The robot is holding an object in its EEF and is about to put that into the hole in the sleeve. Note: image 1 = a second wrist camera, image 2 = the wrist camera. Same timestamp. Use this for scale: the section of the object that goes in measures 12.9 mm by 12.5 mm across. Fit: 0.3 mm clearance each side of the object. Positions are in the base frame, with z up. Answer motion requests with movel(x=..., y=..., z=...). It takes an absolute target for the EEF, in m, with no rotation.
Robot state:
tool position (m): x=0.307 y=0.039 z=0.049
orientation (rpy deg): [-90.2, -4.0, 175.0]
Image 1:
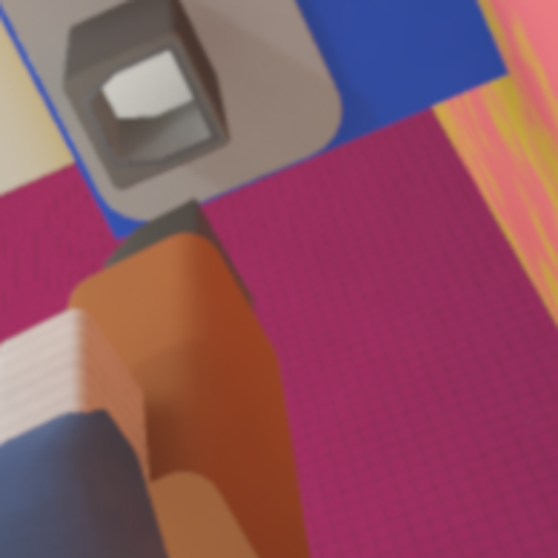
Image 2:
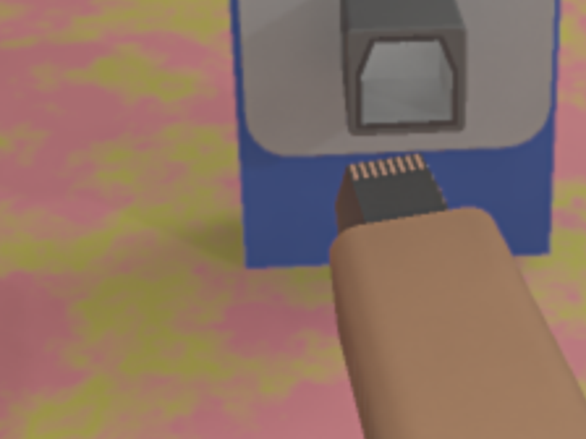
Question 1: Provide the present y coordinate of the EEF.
0.039
